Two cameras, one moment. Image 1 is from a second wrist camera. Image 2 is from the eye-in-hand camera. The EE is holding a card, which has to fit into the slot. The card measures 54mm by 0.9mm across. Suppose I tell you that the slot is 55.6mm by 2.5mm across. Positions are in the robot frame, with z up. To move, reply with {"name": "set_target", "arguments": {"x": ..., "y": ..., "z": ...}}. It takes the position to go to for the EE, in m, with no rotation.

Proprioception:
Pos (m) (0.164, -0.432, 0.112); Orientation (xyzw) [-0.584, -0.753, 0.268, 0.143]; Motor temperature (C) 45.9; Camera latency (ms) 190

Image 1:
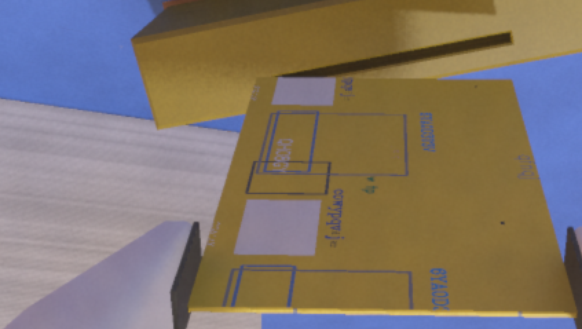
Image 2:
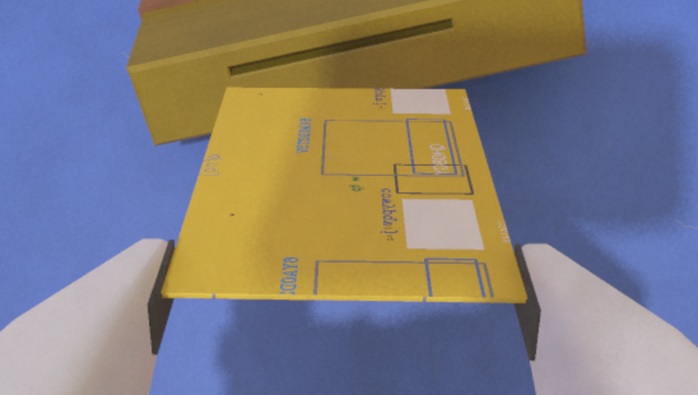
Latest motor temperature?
45.9 C
